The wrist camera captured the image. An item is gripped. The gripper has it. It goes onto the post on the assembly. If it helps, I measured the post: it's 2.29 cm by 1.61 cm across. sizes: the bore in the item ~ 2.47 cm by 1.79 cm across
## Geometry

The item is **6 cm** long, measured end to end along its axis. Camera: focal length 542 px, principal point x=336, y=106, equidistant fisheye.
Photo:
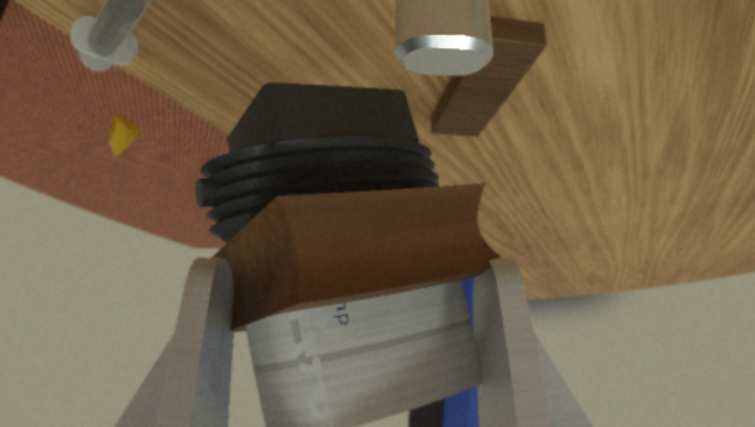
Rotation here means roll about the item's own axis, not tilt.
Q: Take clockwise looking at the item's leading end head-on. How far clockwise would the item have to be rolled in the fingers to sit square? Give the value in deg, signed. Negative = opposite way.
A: 29
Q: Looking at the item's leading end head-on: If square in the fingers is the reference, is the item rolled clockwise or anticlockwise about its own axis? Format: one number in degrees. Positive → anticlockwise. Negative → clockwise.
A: 29
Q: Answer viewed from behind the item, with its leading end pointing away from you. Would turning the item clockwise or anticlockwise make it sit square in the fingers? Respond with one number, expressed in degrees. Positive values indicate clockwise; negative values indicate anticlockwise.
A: -29
